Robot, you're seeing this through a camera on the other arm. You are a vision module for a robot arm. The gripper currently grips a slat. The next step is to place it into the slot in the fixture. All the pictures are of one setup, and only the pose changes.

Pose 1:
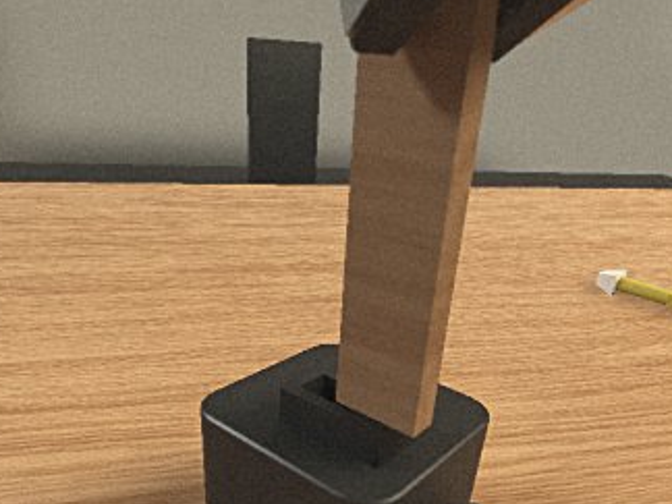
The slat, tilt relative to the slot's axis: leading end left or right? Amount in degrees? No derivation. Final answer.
0.8° right
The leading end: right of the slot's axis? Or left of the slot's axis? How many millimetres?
7 mm right
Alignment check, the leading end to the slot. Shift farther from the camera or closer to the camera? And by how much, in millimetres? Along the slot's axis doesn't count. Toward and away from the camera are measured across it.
5 mm farther

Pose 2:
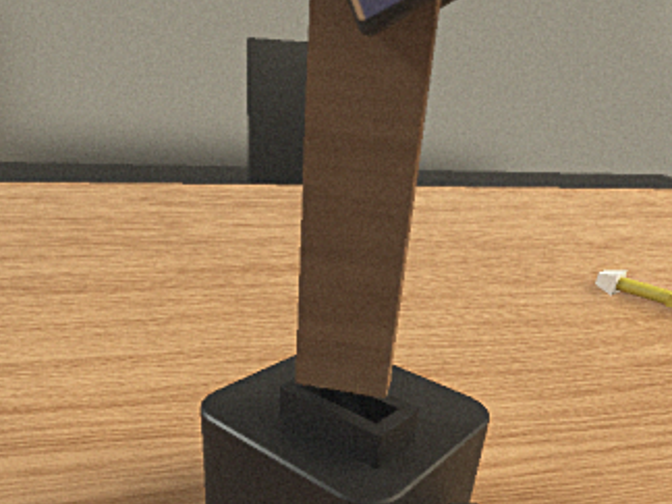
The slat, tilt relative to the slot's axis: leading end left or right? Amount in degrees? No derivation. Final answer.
0.0°
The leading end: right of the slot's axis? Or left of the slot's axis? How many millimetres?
1 mm left
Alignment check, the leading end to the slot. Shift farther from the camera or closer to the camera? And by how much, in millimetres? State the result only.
1 mm closer

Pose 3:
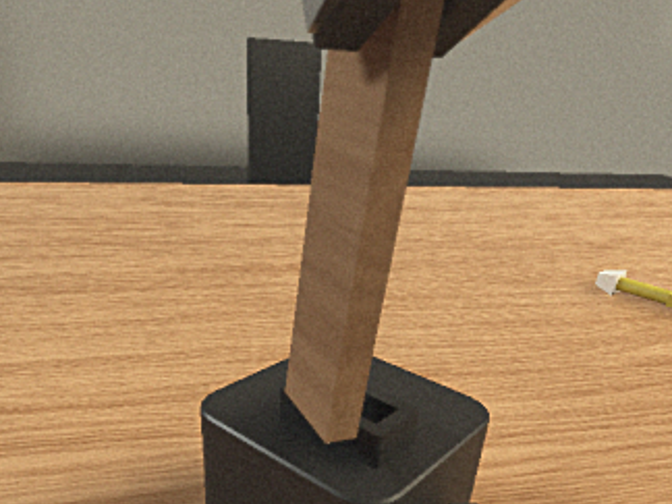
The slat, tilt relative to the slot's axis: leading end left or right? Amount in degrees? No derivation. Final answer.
4.7° left
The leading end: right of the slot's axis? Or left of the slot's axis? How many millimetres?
6 mm left
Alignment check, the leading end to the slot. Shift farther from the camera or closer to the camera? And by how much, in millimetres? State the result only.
9 mm farther

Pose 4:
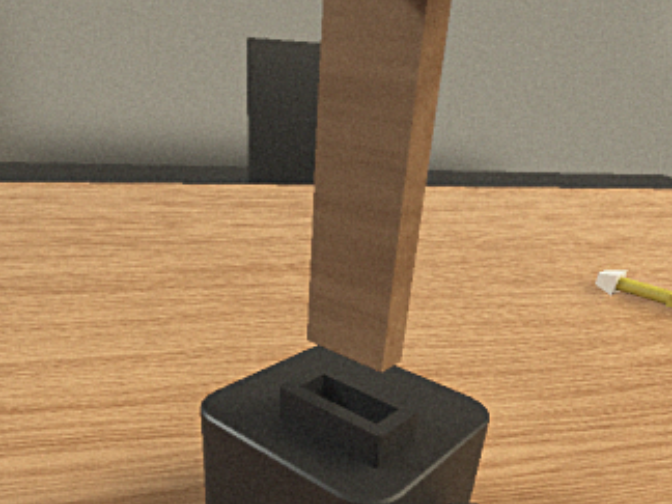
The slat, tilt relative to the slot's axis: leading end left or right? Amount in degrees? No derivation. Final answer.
0.0°
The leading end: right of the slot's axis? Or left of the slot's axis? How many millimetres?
0 mm
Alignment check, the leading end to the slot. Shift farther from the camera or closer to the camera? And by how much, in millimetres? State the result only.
0 mm

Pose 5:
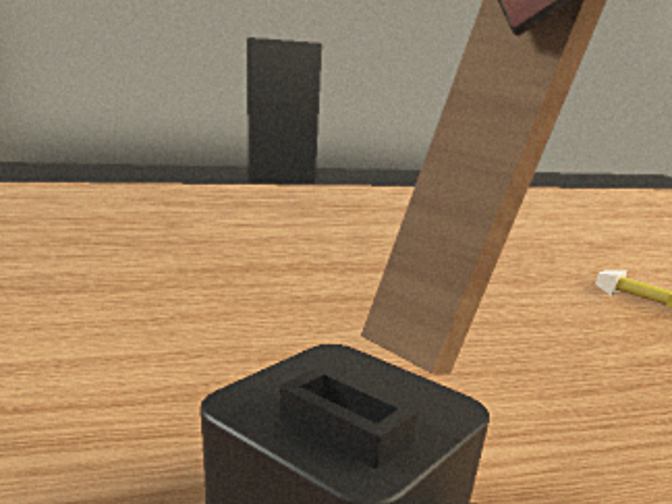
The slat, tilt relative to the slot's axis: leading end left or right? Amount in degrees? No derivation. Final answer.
13.7° left
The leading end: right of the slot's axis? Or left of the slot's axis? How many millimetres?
10 mm right

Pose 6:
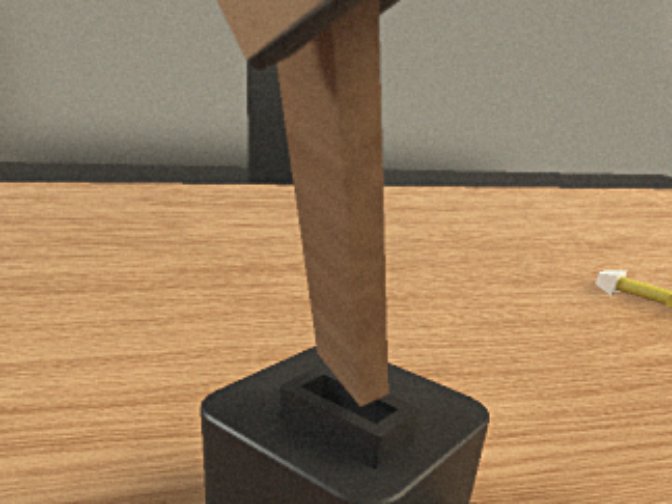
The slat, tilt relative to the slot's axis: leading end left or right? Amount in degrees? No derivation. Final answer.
7.4° right
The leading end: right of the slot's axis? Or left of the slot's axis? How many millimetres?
0 mm
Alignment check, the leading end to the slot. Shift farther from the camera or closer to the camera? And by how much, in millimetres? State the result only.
3 mm closer

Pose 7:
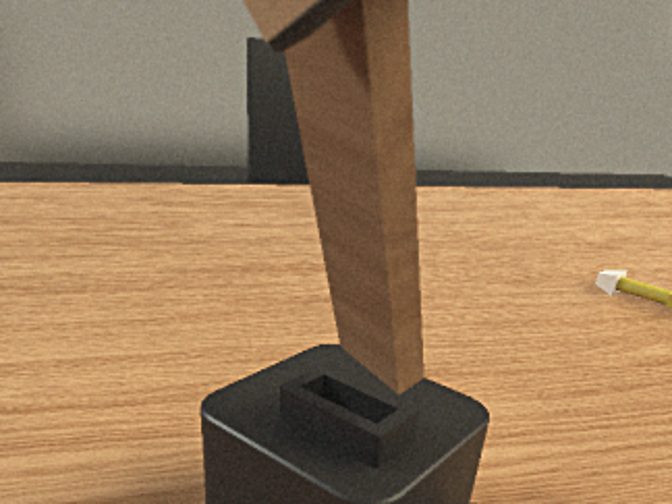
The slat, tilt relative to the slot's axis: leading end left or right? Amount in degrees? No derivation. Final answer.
10.1° right
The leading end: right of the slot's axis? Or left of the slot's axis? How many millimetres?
6 mm right
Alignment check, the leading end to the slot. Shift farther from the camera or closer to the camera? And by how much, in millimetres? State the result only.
1 mm closer

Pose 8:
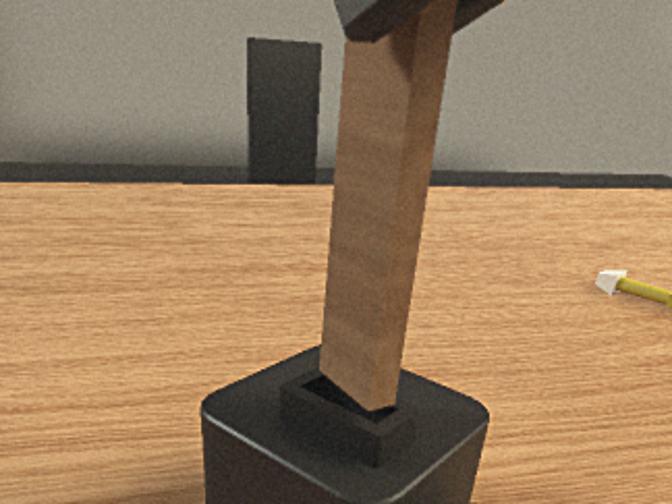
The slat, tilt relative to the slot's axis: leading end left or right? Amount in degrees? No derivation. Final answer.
0.9° left
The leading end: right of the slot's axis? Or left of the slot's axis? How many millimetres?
1 mm right
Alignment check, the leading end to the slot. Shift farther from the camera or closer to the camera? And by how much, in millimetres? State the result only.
2 mm closer
